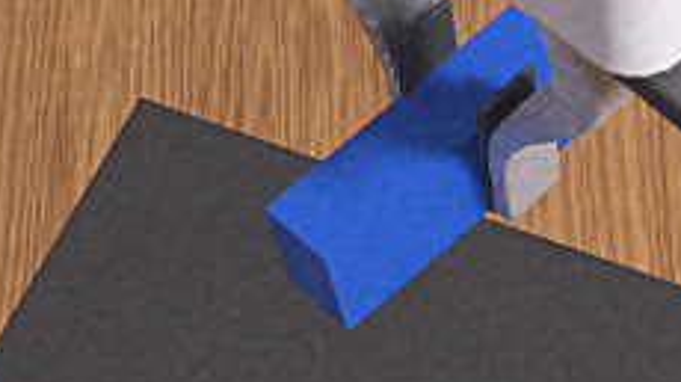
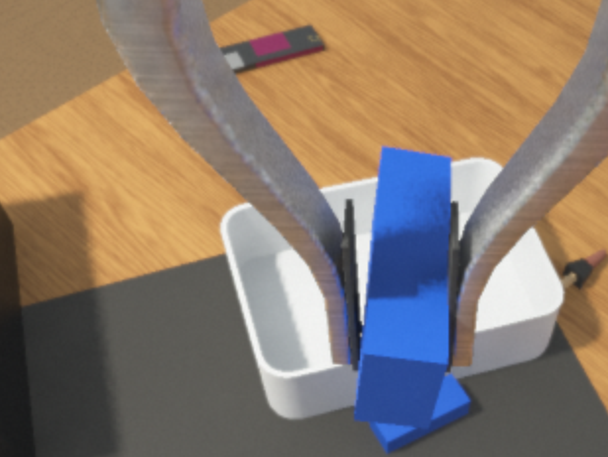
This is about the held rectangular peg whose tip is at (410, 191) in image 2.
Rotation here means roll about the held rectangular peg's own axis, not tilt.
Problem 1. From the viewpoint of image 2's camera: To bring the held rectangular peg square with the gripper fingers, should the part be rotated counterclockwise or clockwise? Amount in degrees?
8° counterclockwise
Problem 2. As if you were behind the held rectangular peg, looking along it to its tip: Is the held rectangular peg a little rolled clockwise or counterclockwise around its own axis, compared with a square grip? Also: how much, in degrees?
8° clockwise
